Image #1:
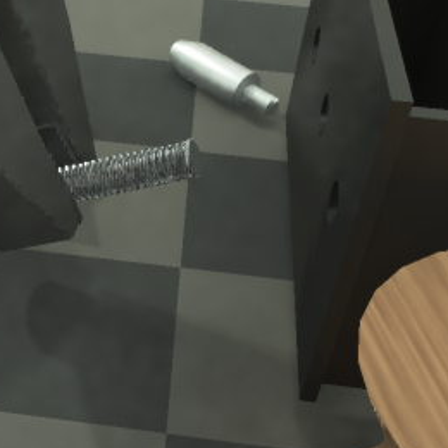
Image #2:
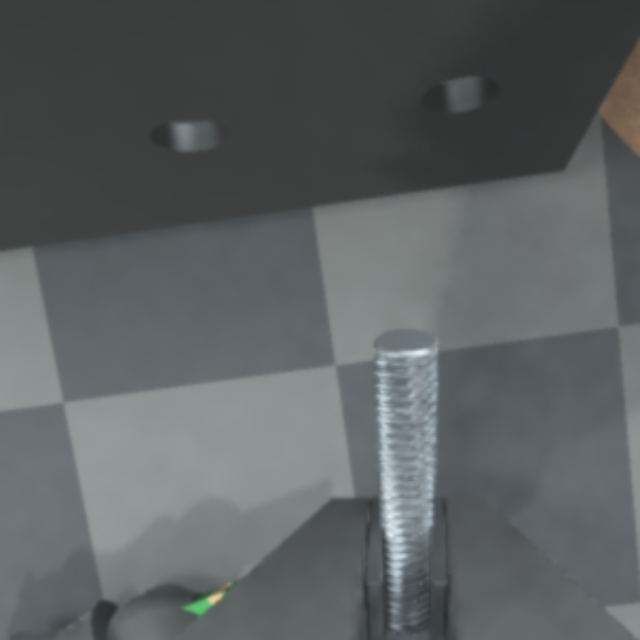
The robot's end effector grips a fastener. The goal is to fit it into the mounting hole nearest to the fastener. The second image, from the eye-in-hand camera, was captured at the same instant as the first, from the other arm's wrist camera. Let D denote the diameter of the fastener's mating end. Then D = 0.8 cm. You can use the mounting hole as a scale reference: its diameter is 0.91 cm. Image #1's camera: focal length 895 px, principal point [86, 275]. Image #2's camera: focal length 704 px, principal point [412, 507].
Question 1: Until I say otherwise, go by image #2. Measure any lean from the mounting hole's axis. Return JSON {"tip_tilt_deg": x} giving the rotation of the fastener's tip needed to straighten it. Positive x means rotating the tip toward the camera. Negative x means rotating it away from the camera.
{"tip_tilt_deg": -26}

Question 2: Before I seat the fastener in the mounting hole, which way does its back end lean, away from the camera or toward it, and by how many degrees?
Away from the camera, by 26 degrees.

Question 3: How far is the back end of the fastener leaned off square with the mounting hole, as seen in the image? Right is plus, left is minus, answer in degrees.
-8°

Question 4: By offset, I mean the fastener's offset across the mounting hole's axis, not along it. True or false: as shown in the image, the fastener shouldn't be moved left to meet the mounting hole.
True

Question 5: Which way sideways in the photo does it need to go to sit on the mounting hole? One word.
right

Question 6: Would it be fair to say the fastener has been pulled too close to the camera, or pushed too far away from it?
pulled

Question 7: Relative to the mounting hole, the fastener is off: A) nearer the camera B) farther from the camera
A
